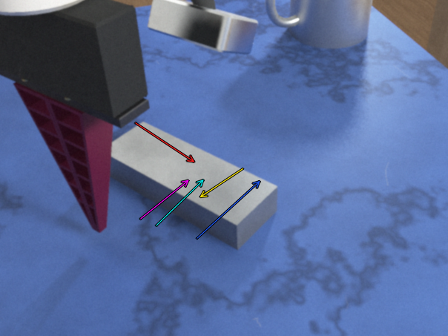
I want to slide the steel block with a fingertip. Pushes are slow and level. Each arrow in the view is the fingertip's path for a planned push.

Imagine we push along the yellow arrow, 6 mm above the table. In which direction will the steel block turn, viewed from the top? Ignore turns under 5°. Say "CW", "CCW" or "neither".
CW
